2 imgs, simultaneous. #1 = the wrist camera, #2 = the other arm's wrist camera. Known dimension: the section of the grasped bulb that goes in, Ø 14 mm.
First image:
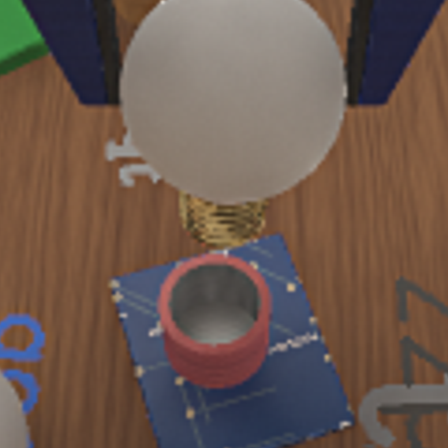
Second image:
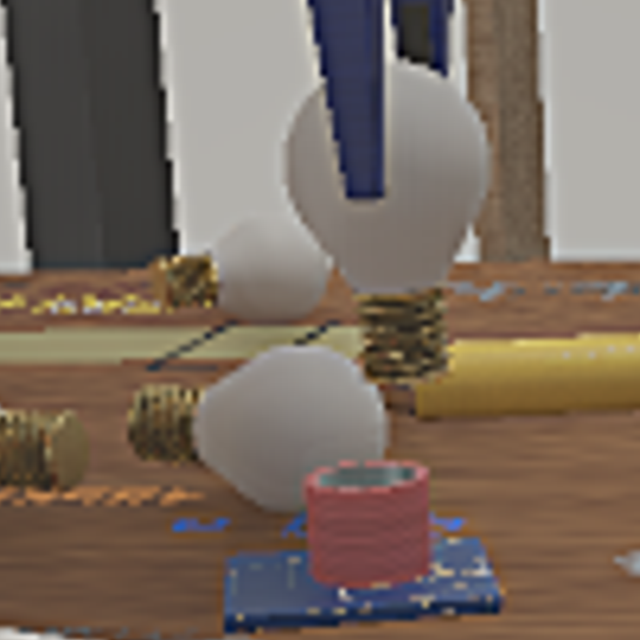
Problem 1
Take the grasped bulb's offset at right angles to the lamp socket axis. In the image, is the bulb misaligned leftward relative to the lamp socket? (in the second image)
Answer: No

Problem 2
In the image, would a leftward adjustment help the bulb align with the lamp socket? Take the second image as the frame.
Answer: Yes

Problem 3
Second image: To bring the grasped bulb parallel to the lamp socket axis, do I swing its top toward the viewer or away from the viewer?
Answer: Away

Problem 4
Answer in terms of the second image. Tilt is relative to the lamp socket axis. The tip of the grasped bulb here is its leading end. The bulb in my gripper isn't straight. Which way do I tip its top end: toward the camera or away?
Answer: Away from the camera.

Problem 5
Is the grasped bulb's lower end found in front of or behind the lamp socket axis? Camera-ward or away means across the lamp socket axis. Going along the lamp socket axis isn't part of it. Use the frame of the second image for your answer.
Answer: In front

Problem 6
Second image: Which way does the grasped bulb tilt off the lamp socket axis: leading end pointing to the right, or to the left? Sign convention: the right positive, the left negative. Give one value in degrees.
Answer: 1.6

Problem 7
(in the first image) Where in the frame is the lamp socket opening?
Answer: (214, 302)

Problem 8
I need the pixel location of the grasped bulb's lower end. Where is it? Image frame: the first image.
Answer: (222, 213)

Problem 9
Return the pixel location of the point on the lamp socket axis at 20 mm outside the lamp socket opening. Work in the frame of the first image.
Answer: (212, 242)

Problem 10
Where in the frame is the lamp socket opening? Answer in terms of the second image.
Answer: (365, 476)

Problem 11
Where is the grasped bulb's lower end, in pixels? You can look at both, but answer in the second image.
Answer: (406, 375)

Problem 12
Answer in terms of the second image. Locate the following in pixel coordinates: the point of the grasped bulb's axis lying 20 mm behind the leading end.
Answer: (394, 244)

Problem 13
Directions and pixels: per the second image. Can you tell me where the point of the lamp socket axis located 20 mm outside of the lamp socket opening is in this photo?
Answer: (356, 347)

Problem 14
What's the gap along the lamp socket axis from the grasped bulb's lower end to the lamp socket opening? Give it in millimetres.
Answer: 15.8 mm

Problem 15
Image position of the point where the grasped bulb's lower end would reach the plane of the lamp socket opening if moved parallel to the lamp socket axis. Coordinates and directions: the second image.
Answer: (413, 478)

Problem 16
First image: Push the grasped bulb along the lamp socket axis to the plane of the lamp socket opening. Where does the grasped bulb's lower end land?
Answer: (223, 262)

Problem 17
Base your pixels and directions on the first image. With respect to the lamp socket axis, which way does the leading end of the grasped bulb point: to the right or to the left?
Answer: Left
